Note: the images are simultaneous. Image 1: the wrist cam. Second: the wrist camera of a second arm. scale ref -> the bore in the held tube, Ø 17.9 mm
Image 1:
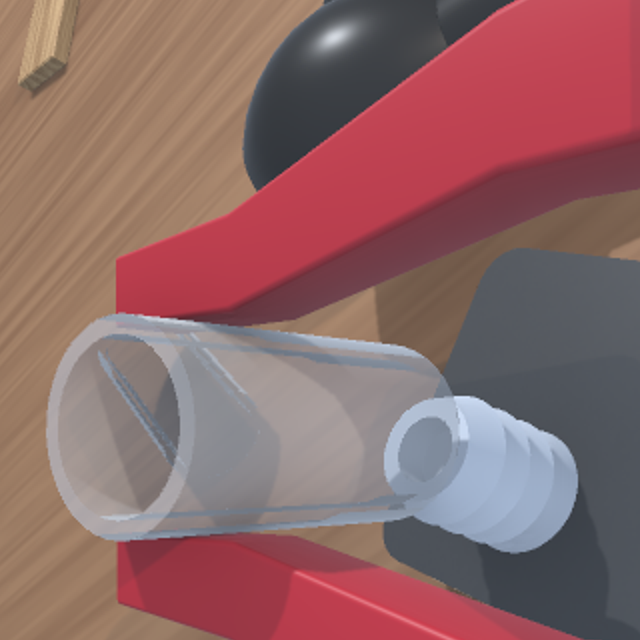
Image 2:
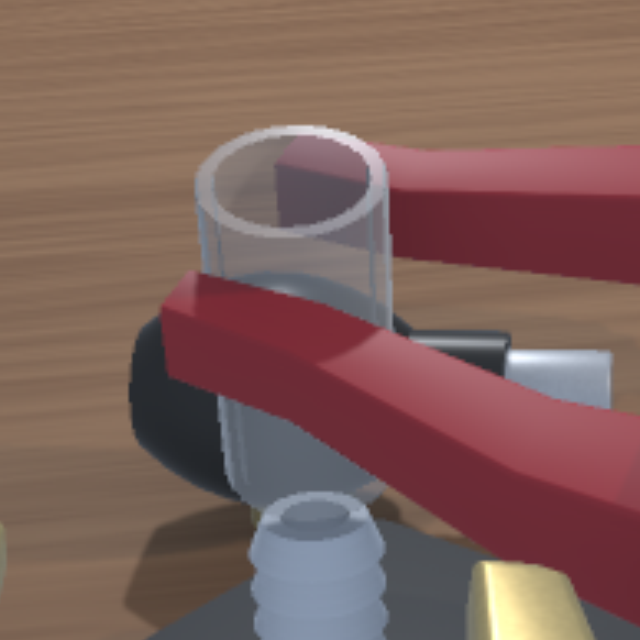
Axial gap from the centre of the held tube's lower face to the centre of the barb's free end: 8 mm
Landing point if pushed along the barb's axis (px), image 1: [424, 450]
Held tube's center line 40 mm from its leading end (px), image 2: [292, 204]
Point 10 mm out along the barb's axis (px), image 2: [311, 444]
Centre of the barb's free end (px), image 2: [315, 515]

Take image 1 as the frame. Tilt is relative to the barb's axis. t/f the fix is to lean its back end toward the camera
false

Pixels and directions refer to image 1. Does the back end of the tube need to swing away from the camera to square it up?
Yes
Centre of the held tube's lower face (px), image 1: [383, 432]
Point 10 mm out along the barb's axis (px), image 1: [371, 426]
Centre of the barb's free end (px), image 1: [424, 449]

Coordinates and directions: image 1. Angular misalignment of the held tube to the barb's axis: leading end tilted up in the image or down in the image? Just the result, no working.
Up
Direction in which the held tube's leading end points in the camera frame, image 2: [0.03, 0.78, 0.62]
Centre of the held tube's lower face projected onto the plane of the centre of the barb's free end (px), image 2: [314, 516]
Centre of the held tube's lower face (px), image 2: [311, 460]

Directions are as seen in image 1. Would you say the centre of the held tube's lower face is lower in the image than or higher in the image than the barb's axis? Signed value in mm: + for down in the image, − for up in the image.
0

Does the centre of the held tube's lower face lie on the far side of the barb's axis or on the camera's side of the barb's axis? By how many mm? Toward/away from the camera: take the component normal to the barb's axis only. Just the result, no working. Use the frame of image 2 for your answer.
0 mm

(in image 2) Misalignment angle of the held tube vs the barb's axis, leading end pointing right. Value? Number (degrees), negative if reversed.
1
